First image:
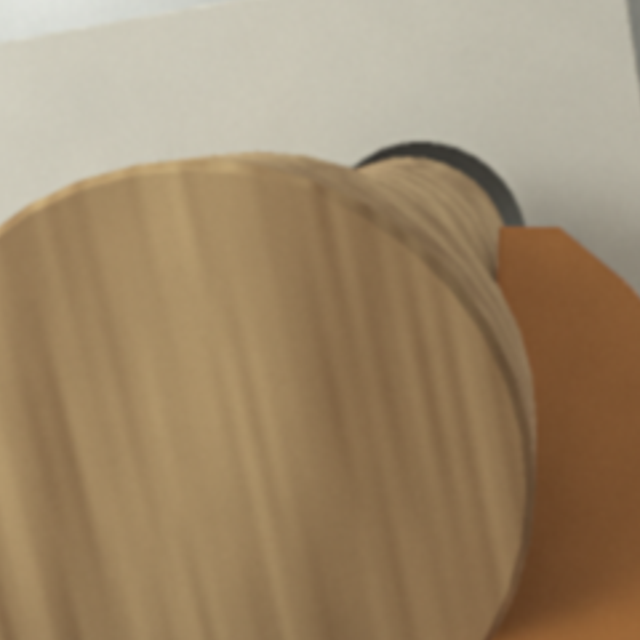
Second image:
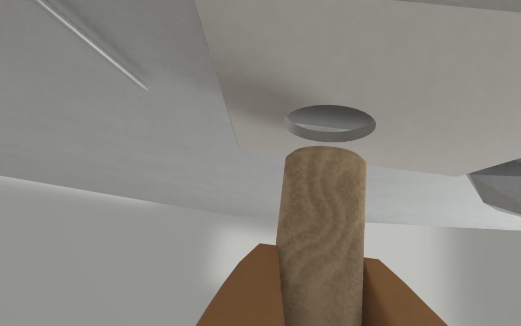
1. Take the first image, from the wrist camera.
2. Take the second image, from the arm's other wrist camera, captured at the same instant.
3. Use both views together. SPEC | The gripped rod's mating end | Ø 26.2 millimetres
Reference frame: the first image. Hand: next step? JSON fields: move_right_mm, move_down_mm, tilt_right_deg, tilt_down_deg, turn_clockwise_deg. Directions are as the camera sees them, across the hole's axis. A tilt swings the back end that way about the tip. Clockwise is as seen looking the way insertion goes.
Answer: {"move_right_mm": 0.0, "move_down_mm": 0.5, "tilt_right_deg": 0, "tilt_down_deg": 0, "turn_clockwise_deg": 0}
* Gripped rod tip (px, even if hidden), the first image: (412, 255)
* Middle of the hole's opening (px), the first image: (422, 247)
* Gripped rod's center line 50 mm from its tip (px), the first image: (328, 350)
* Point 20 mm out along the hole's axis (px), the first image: (403, 269)
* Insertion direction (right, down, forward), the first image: [-0.01, -0.12, 0.99]
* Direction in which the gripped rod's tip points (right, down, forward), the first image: [0.00, -0.12, 0.99]
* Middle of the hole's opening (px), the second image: (327, 126)
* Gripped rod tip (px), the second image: (324, 157)
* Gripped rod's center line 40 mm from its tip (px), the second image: (315, 285)
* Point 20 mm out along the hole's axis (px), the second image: (323, 182)
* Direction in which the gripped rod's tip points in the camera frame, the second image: [0.13, -0.96, 0.25]
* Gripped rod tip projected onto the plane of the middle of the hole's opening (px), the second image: (327, 127)
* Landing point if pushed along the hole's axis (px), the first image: (421, 243)
